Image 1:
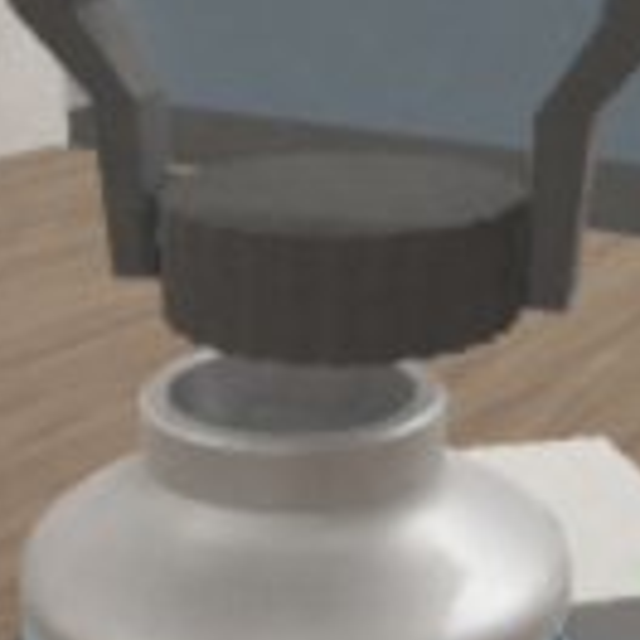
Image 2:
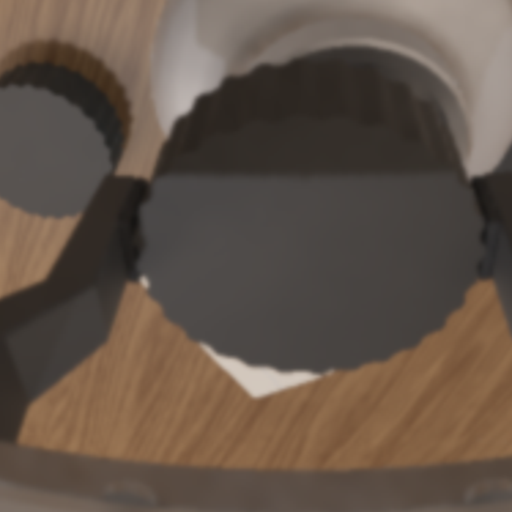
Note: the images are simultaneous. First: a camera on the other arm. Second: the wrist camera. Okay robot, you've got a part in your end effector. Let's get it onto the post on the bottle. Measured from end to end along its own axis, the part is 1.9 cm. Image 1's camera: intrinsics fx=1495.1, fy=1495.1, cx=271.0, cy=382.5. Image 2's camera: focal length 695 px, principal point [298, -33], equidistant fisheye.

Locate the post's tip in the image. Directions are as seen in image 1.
[291, 387]

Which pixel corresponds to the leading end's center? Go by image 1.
[340, 307]

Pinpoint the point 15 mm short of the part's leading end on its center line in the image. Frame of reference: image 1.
[340, 214]

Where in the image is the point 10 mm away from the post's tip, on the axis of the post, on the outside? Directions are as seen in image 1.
[290, 328]

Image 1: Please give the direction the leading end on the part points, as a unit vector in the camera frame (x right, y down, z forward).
[0.02, 0.94, 0.35]

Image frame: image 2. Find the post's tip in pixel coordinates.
[350, 154]

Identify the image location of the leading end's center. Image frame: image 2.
[309, 196]

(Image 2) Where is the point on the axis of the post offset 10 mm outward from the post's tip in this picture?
[353, 182]

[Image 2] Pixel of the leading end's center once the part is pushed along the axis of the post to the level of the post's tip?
[309, 154]

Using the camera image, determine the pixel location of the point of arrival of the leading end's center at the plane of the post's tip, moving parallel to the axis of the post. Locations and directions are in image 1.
[340, 392]

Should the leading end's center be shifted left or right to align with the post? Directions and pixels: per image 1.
Left

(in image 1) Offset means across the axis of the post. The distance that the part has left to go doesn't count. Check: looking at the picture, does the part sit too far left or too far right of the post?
Too far right
